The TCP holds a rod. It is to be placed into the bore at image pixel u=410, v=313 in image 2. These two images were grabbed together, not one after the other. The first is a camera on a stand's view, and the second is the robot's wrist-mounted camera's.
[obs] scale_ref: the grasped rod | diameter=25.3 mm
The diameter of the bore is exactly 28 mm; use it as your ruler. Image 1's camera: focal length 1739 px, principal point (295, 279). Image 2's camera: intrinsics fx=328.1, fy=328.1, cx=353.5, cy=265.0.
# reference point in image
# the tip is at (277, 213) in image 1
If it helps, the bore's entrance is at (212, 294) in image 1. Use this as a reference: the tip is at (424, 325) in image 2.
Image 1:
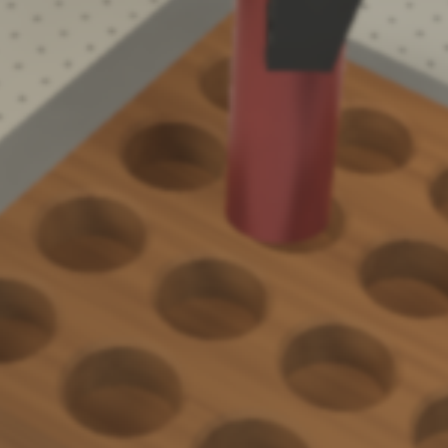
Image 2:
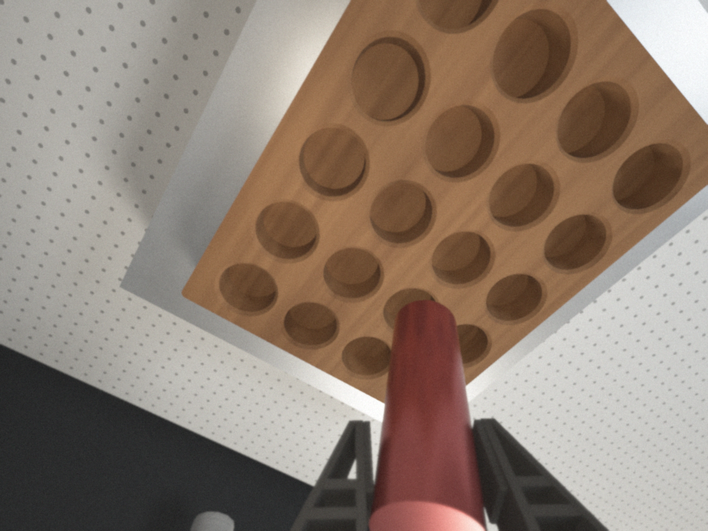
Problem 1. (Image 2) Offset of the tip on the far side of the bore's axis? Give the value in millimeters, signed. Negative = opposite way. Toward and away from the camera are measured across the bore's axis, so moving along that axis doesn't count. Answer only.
-12.9

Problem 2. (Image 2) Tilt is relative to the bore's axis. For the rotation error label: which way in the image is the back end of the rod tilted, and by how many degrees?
Left, 10°

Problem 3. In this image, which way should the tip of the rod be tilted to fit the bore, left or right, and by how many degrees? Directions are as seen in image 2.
Left, 10 degrees
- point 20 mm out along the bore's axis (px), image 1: (217, 237)
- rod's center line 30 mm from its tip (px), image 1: (285, 104)
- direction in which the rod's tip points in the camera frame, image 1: [-0.07, 0.81, 0.58]
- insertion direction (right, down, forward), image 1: [-0.09, 0.69, 0.72]
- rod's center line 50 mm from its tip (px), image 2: (425, 432)
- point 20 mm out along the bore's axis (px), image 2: (417, 338)
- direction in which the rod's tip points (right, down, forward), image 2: [0.18, -0.45, 0.88]
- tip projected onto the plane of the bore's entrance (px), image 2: (413, 290)
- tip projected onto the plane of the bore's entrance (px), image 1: (267, 295)

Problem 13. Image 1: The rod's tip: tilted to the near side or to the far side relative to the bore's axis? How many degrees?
near side, 11 degrees

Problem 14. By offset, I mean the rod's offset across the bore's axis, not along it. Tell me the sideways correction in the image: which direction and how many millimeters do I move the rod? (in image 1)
Left, 13.6 mm

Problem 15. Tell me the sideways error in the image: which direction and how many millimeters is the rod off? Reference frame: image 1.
Right, 13.6 mm
